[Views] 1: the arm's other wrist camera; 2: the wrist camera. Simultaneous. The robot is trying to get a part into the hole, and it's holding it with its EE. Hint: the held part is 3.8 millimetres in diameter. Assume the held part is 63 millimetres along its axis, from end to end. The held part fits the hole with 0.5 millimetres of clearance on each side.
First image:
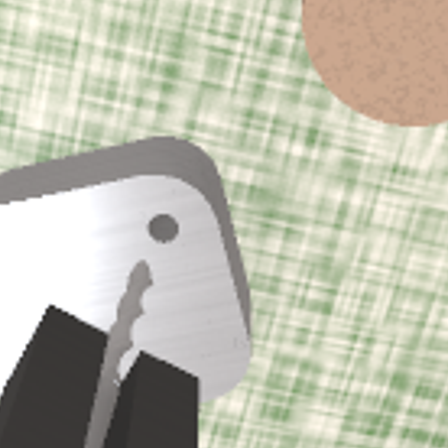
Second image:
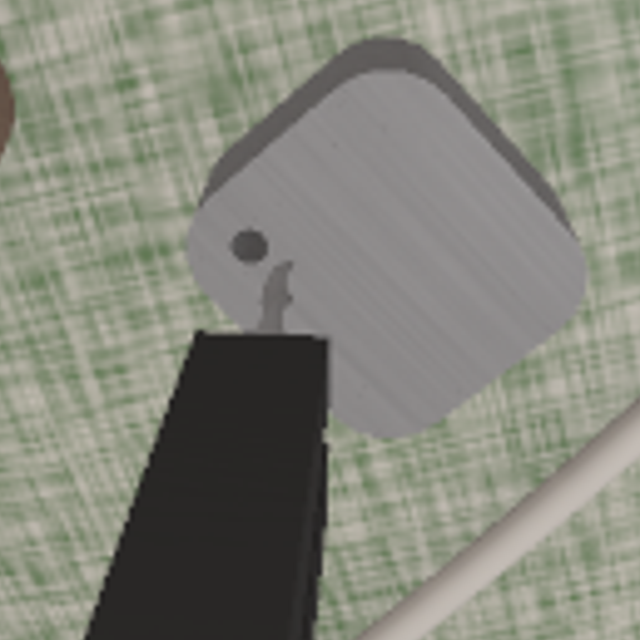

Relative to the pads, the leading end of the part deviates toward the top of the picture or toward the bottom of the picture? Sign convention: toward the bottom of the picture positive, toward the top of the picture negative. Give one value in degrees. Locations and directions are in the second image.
-3
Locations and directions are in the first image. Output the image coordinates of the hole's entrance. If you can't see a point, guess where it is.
[163, 228]
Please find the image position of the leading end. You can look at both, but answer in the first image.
[144, 271]
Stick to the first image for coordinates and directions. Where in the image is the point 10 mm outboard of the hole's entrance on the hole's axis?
[157, 255]
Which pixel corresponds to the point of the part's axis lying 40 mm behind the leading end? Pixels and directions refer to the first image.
[95, 412]
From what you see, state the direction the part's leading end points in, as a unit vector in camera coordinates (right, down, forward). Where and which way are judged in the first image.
[0.07, -0.28, 0.96]
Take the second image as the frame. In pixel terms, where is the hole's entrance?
[249, 246]
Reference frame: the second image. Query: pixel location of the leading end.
[281, 270]
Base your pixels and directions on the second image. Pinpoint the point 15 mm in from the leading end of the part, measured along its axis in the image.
[273, 329]
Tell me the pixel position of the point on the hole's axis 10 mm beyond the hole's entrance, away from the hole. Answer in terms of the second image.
[242, 278]
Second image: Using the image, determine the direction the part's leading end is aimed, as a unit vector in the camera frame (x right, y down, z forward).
[-0.04, -0.34, 0.94]
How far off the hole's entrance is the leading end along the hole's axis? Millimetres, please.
7.2 mm
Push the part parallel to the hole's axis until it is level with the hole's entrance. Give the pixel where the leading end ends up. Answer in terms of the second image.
[284, 248]
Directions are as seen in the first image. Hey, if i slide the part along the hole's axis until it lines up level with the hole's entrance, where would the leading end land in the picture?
[149, 251]
